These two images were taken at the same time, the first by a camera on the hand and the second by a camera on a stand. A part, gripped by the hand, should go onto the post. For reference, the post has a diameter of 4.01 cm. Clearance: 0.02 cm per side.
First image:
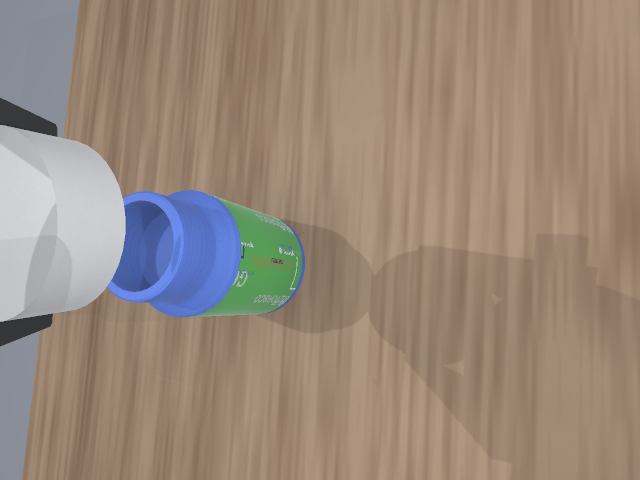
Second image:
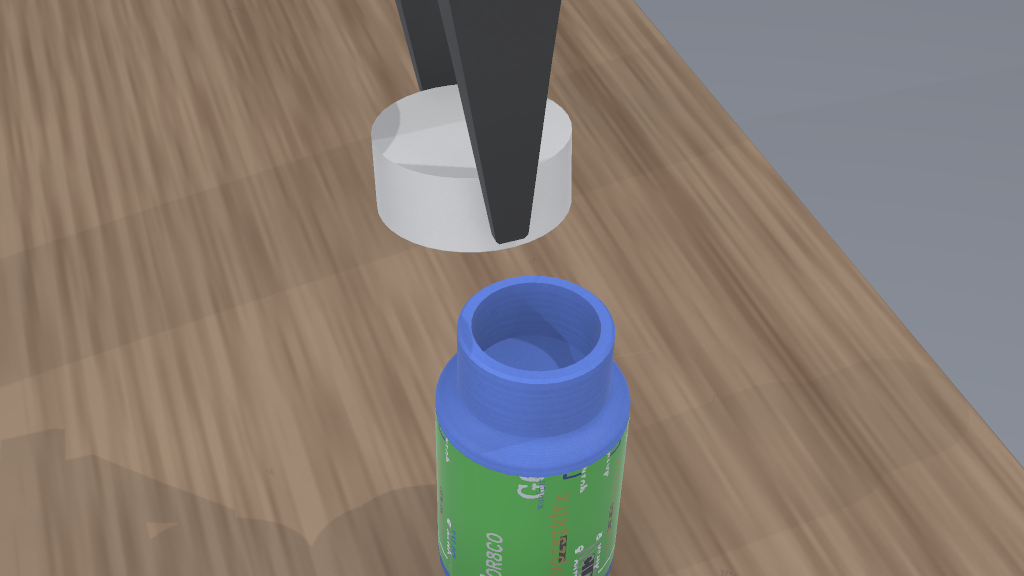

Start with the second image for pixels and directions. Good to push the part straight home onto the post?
No. Swing the part's rear end 2° to the right and 7° nearer to the camera, pivoting on its leading end. Move the part 15.6 mm to the right and 6.4 mm further from the camera. Then push it straight on.
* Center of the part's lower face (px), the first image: (61, 225)
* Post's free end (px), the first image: (136, 245)
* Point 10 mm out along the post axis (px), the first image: (114, 242)
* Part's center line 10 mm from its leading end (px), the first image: (24, 224)
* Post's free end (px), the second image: (536, 325)
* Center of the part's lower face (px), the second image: (474, 200)
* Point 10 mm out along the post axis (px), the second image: (537, 295)
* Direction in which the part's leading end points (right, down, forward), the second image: [0.02, 0.82, 0.57]
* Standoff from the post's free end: 44.3 mm
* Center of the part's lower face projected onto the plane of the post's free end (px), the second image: (473, 341)
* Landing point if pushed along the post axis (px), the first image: (174, 244)
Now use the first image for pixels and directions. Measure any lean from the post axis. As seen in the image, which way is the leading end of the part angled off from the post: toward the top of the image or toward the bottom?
top
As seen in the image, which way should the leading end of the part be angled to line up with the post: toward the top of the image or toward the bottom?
bottom
